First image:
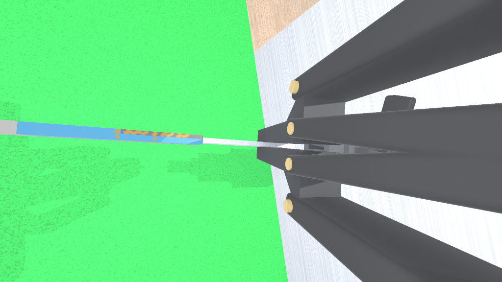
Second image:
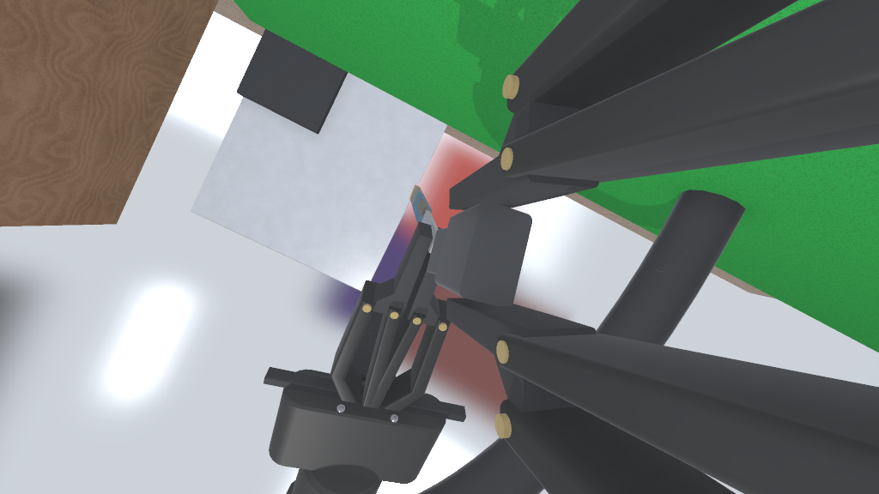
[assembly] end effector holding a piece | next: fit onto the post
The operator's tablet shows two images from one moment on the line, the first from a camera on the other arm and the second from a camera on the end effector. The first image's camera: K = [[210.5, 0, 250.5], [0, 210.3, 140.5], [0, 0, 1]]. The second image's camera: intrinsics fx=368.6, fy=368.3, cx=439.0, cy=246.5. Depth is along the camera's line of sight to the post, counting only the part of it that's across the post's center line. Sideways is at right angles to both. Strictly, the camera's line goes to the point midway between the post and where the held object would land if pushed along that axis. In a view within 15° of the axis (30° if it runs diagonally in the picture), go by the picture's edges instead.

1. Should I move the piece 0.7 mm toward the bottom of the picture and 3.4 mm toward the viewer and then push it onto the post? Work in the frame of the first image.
No. Swing the piece's rear end 3° toward the top of the picture and 20° toward the viewer, pivoting on its leading end. Turn it 3° clockwise, as seen from its rear end. Then make that move, and push it straight on.
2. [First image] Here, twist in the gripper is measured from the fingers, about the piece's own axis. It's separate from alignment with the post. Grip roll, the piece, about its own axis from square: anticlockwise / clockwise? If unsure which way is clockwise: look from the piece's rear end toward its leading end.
clockwise
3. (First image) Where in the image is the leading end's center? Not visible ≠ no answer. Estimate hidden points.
(316, 146)
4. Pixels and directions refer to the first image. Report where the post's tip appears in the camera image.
(289, 146)
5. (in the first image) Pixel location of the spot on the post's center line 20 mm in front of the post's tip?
(314, 148)
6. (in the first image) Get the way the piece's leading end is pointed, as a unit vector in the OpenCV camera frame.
[-0.69, -0.11, -0.71]
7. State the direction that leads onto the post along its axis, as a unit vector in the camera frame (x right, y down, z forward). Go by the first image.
[-0.90, -0.06, -0.43]
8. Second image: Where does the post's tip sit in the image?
(435, 244)
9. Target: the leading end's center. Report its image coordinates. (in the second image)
(442, 253)
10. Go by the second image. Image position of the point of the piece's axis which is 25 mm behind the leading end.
(463, 253)
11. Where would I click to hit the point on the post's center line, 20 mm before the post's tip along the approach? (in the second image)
(440, 257)
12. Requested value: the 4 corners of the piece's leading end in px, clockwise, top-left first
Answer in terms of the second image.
(436, 229), (459, 235), (448, 277), (425, 271)
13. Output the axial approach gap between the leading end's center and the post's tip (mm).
24.2
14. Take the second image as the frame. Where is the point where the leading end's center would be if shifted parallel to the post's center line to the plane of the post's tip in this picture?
(436, 237)
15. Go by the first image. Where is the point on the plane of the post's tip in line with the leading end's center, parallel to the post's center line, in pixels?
(286, 144)
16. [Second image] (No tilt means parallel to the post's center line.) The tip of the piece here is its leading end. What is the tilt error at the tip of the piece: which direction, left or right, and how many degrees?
Left, 15°
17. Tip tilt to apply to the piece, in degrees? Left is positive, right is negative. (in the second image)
-15°
